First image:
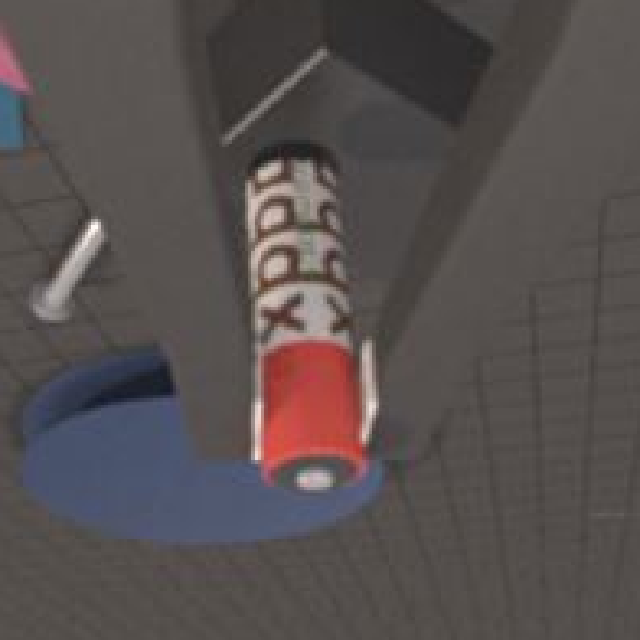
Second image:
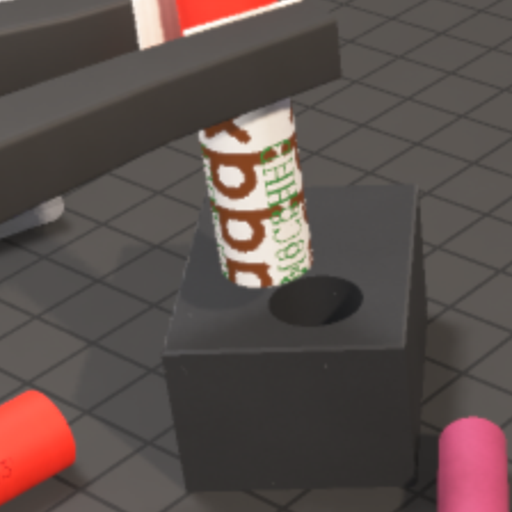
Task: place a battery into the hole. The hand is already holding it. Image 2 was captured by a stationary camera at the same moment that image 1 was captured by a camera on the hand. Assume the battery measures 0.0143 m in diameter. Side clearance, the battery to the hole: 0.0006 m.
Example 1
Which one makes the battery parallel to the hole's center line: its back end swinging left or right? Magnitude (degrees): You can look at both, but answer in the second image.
Right, 1.0 degrees
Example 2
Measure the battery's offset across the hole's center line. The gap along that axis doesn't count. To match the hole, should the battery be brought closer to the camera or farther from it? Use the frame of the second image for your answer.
Farther
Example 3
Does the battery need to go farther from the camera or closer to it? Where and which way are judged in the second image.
Farther from the camera, by 5.0 mm.
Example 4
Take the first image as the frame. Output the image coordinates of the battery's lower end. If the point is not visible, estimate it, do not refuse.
(291, 187)
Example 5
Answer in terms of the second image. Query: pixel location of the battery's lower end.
(267, 265)
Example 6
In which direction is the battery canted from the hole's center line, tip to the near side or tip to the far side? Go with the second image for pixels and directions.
Near side
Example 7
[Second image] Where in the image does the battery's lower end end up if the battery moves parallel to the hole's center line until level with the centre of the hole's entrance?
(275, 322)
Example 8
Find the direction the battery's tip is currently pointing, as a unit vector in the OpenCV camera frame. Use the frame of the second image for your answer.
[0.05, 0.80, 0.59]
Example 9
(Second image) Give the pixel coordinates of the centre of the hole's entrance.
(315, 300)
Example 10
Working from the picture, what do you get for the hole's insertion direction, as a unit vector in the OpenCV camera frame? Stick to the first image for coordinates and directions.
[-0.01, -0.89, 0.45]
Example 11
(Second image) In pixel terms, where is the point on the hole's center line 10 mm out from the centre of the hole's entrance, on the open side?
(309, 247)
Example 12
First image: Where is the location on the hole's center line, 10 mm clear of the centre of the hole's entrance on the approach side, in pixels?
(296, 218)
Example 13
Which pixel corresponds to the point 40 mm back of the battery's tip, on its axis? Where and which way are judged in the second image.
(230, 24)
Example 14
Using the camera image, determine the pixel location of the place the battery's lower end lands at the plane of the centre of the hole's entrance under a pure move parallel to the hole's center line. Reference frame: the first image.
(289, 136)
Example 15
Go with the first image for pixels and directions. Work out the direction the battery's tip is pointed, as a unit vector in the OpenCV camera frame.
[-0.05, -0.89, 0.45]
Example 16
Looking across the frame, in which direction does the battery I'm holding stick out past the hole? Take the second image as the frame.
To the left.
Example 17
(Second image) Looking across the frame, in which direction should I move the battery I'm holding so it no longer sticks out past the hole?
To the right.
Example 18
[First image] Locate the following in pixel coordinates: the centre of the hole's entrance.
(294, 170)
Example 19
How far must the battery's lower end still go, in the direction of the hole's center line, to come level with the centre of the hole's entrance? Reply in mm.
10.5 mm
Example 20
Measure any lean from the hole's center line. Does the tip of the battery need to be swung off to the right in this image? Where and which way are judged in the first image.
Yes.
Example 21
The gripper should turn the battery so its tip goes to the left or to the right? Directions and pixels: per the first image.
So the tip goes to the right.
